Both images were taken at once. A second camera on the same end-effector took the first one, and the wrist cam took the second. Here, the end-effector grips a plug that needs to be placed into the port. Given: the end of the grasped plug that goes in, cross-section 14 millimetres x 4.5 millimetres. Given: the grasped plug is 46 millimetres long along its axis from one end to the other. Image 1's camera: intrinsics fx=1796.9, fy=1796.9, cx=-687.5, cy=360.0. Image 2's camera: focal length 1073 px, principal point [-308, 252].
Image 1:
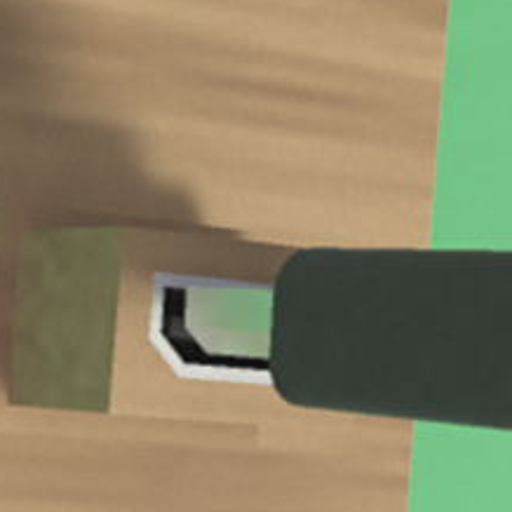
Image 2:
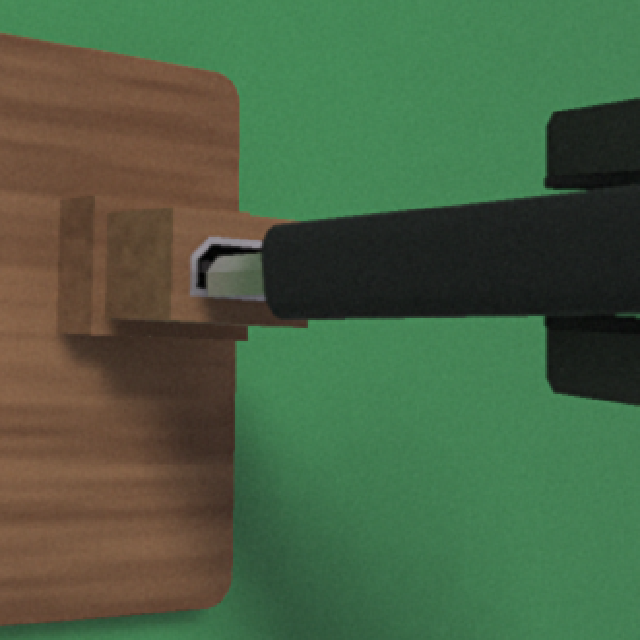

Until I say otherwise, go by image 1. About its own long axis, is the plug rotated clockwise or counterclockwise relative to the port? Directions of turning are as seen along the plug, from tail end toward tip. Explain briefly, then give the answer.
Across its tip, its midline runs from [259, 352] to [263, 288]
Matched to the port, that would run from [257, 352] to [264, 288]
So it's rolled about 4° counterclockwise
Answer: counterclockwise

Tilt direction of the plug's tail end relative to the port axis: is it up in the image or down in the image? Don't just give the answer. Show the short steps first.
Tip at [261, 320]
10 mm back along its center line: [389, 328]
If it were straight, that would be at [390, 322]
The difference has a component of 5.6 px down in the image
At about 15.53 px/mm, that's 5.6 / 15.53 = 0.4 mm
Its tail end leans asin(0.4 / 10) = 2° that way, so its tip points up in the image
Answer: down

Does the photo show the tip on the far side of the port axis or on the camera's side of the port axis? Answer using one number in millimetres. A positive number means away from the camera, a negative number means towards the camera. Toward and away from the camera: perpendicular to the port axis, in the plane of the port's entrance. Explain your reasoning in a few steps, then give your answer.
Image 1: tip at [261, 320], port at [242, 331]
Image 2: tip at [248, 276], port at [242, 269]
Let g be the gap along the axis, d the offset away from image 1's camera, and s the offset downward in image 1
s ≈ -0.8 mm
In image 1 it looks 1.1 mm out along the axis: 0.73 g + 0.68 d = 1.1
In image 2 it looks 0.6 mm out along the axis: 0.77 g - 0.64 d + 0.01 s = 0.6
Solving: g = 1.1 mm, d = 0.4 mm
Answer: 0.4
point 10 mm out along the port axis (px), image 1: [368, 335]
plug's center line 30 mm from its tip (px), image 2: [536, 258]
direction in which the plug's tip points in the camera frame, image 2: [-0.39, 0.07, 0.92]
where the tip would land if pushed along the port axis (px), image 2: [240, 276]
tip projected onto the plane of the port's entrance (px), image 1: [247, 320]

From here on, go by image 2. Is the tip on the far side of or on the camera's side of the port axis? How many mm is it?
camera's side, 0.5 mm
